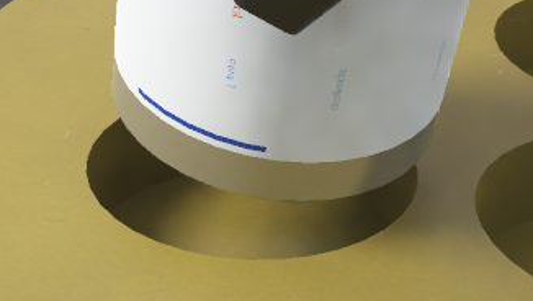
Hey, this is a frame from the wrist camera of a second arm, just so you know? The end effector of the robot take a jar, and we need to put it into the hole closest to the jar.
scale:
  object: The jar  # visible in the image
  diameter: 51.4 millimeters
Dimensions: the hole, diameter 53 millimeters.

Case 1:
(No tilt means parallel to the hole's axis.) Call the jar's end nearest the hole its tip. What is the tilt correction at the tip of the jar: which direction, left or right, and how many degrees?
Right, 5.5°
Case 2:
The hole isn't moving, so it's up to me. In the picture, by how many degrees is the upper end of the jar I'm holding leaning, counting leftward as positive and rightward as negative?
-5.5°
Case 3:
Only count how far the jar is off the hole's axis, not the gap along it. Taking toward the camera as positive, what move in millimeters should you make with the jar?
4.1 mm
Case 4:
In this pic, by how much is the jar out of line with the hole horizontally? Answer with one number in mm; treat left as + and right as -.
-2.9 mm
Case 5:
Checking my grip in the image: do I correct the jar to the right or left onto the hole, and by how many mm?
Left, 2.9 mm
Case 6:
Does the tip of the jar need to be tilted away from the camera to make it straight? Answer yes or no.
no
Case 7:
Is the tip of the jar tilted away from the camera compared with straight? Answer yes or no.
yes
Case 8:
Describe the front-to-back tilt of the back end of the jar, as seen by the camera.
Leaning toward the camera
